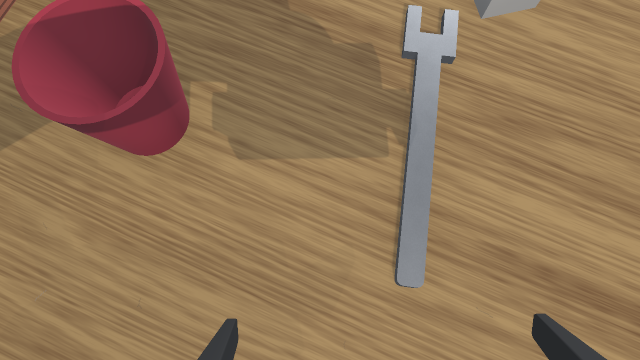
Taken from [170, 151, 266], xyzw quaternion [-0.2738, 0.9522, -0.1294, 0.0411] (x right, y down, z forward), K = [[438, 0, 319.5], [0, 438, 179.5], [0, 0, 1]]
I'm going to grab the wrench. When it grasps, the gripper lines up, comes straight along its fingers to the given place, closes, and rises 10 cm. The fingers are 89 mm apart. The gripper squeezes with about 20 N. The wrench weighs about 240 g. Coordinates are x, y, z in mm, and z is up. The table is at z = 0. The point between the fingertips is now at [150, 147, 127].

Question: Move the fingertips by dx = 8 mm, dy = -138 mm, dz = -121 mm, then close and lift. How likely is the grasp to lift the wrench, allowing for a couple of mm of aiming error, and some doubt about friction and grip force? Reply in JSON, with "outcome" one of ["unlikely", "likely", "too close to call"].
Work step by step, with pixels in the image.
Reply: Open fingertips: [386, 118] and [525, 116]
Their height above the table: 6 mm
Way in: clear.
The fingers overlap it by 6 mm from their tips.
Width at the pads: 16 mm
Once gripped, the pads press on it about 5° from head-on.
Weight: about 240 g
Center of mass: [422, 124]
The pads can hold that.
Answer: {"outcome": "likely"}

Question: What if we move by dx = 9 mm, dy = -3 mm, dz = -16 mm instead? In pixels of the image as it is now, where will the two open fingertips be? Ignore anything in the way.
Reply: [231, 304] and [491, 300]

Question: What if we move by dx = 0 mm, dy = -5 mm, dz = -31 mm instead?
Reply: [260, 312] and [500, 308]

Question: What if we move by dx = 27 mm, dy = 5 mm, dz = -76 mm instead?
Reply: [216, 296] and [403, 293]

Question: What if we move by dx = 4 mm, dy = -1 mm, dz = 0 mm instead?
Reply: [227, 318] and [520, 313]
